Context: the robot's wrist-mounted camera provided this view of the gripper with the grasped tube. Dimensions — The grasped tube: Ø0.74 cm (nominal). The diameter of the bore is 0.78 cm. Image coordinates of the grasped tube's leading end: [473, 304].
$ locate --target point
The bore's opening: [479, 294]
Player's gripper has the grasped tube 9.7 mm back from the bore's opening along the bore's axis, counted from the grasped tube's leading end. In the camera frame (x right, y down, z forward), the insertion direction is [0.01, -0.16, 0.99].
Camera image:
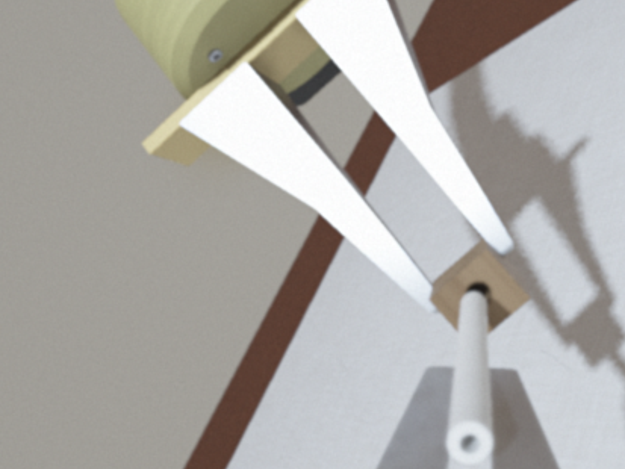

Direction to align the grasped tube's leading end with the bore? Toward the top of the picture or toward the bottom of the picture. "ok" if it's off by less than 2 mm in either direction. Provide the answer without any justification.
ok
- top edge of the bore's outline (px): [479, 282]
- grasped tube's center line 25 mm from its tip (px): [473, 326]
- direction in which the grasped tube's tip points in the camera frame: [0.01, -0.16, 0.99]
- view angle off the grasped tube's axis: 13°
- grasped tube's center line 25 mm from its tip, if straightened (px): [473, 326]
